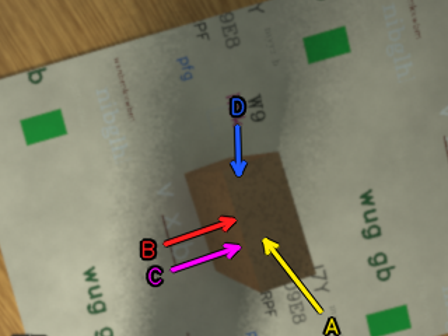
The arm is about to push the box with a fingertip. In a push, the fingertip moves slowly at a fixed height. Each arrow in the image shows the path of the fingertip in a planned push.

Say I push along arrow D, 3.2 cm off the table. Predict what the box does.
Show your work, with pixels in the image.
The push goes from (237, 126) to (238, 174).
In the image, it goes mostly down.
The center of mass is at (243, 218).
The push's line passes through the center of mass.
Pushing down, through the center of mass, slides it with almost no turn.
Answer: It slides along with almost no turn.
